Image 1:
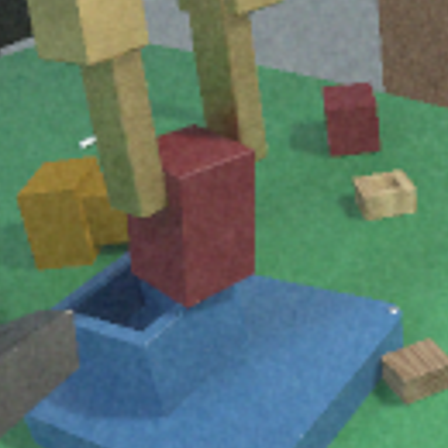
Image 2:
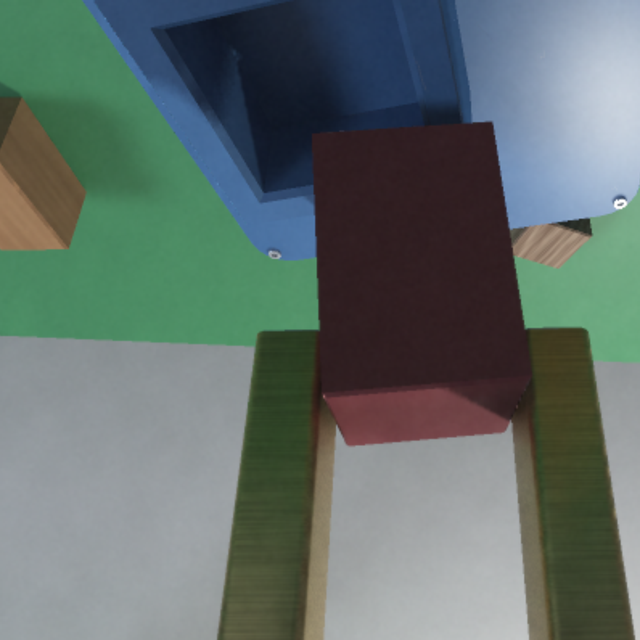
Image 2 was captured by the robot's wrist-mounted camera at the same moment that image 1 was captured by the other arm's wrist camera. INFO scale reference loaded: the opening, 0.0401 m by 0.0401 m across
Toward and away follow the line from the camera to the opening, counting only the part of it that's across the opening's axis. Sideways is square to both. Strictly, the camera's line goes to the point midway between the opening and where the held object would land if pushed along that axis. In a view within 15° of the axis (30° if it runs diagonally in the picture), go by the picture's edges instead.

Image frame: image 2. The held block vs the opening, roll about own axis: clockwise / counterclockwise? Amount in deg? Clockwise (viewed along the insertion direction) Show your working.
Across its tip, its midline runs from (328, 187) to (480, 177)
Matched to the opening, that would run from (331, 197) to (480, 166)
So it's rolled about 12° clockwise
Final answer: 12° clockwise
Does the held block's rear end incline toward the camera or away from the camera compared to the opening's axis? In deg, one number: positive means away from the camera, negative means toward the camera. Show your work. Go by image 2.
If it were straight, the held block would be seen about 45° from end-on
It's seen about 53° from end-on
Its rear end leans 53 - 45 = 8° away from the camera, so its tip points toward the camera
Final answer: 8
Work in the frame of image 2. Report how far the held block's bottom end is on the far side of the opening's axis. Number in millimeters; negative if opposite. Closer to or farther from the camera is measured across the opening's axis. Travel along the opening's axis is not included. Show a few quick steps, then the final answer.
Image 2: tip at (404, 182), opening at (314, 109)
Image 1: tip at (192, 274), opening at (137, 291)
Let g be the gap along the axis, d the offset away from image 2's camera, and s the offset to the right in image 2
s ≈ 19.1 mm
In image 2 it looks 10.8 mm out along the axis: 0.64 g + 0.76 d - 0.08 s = 10.8
In image 1 it looks 0.8 mm out along the axis: 0.88 g - 0.44 d + 0.17 s = 0.8
Solving: g = 3.8 mm, d = 13.1 mm
Final answer: 13.1
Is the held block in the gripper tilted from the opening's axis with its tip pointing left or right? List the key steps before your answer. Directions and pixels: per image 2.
Tip at (404, 182)
50 mm back along its center line: (426, 403)
If it were straight, that would be at (403, 390)
The difference has a component of 26.3 px right
At about 5.42 px/mm, that's 26.3 / 5.42 = 4.9 mm
Its rear end leans asin(4.9 / 50) = 6° that way, so its tip points left
Final answer: left
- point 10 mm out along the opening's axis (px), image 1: (131, 269)
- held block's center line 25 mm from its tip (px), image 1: (190, 217)
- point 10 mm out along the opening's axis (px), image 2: (310, 146)
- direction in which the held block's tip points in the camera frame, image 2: [-0.09, -0.94, 0.33]
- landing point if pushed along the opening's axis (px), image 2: (404, 169)
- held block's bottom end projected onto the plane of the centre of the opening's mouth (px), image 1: (194, 282)
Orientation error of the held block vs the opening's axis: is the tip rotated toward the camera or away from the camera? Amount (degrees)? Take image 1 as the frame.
4° away
